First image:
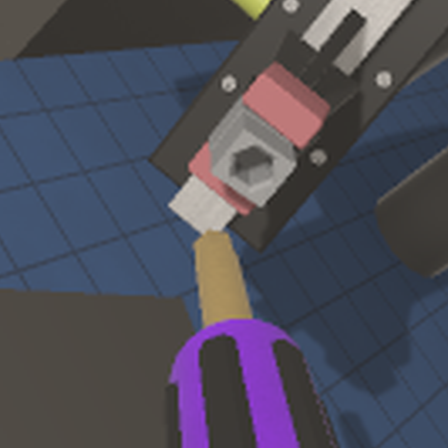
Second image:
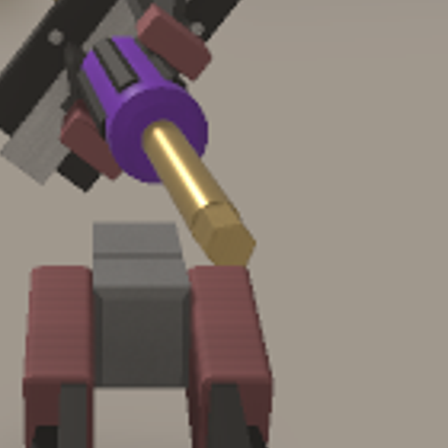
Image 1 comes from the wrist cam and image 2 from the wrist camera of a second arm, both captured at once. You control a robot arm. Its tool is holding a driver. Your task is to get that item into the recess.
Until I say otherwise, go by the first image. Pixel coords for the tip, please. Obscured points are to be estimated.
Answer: (213, 247)
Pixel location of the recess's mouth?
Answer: (253, 168)
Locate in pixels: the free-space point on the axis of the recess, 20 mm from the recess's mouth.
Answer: (257, 206)
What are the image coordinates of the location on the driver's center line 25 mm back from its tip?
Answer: (222, 292)
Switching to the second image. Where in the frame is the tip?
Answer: (231, 249)
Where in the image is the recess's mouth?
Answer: (133, 266)
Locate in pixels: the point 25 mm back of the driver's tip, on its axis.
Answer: (196, 195)
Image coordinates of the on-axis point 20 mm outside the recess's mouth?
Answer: (128, 218)
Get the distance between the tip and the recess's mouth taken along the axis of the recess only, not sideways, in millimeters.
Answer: 10.1 mm
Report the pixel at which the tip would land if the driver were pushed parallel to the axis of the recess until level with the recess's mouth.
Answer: (240, 275)
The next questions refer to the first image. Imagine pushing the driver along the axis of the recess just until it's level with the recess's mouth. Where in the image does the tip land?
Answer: (213, 227)
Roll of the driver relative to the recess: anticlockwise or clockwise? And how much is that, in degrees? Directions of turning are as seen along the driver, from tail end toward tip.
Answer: Anticlockwise, 22 degrees
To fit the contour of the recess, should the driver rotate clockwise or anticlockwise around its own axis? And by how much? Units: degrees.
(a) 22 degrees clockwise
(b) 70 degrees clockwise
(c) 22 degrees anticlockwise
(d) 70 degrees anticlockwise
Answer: a
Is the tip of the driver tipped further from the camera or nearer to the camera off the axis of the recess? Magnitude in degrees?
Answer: Further, 6 degrees
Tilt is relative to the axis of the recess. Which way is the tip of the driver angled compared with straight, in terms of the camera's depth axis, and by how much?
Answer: Away from the camera, 6°
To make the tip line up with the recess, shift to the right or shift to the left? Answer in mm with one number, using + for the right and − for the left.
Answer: 9.9
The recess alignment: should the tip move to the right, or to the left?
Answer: Right
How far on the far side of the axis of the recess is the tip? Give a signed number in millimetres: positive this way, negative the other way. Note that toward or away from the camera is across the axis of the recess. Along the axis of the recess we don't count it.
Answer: 14.1
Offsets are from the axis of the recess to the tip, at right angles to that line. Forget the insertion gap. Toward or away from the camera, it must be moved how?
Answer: Toward the camera
